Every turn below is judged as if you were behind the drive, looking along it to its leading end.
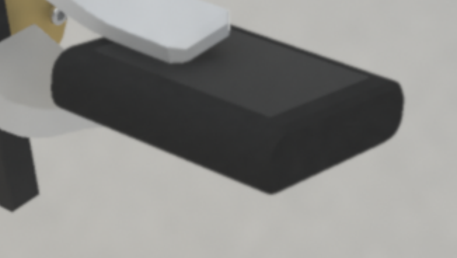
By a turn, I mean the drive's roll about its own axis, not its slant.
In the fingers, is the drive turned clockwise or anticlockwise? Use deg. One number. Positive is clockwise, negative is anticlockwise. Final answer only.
-13
